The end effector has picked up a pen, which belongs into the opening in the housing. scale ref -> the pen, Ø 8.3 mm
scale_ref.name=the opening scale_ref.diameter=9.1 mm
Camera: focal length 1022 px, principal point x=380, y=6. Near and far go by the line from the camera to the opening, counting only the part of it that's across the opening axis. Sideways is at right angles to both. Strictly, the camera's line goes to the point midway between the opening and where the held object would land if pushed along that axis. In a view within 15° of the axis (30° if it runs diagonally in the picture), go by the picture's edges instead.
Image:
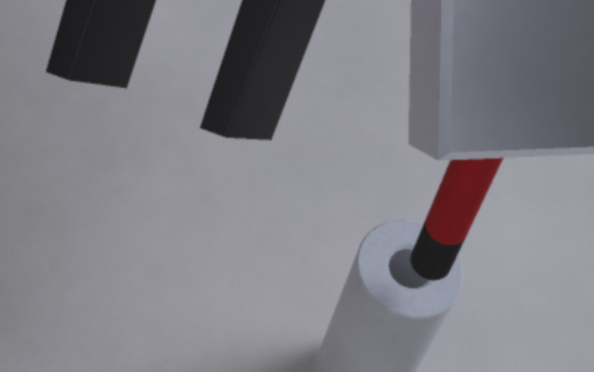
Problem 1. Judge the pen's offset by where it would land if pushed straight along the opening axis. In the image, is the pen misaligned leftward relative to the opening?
No
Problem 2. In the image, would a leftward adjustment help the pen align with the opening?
Yes
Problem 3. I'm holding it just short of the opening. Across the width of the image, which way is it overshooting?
To the right.
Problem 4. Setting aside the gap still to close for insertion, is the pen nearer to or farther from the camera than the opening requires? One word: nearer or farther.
nearer
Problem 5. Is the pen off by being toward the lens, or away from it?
Toward the lens, 5 mm.
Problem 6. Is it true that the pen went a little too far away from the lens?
No
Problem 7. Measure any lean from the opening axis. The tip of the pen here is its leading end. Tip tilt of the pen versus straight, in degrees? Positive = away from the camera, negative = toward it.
-2°
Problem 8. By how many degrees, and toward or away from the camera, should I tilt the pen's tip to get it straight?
2 degrees, away from the camera.
